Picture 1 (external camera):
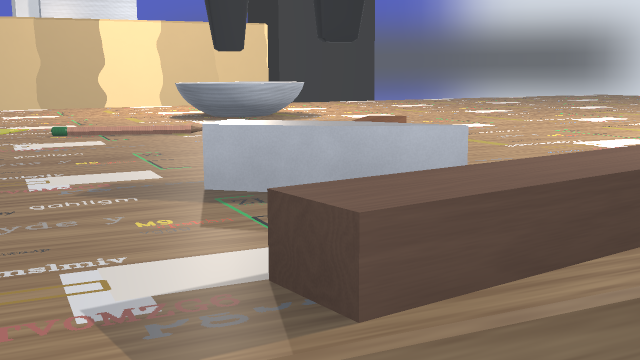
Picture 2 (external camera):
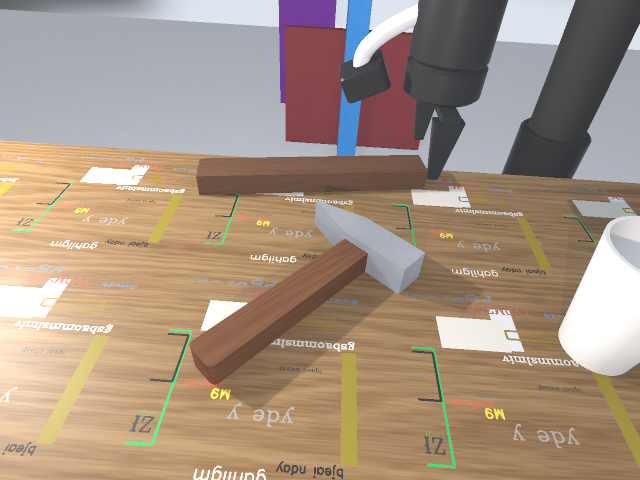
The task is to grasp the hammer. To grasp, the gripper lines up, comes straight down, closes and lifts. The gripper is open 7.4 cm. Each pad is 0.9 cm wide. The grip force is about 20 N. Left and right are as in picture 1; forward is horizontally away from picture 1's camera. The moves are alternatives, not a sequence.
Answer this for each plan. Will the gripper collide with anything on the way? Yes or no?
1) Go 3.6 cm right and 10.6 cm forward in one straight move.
No
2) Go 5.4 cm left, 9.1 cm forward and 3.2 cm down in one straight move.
No
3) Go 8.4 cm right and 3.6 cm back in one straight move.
No
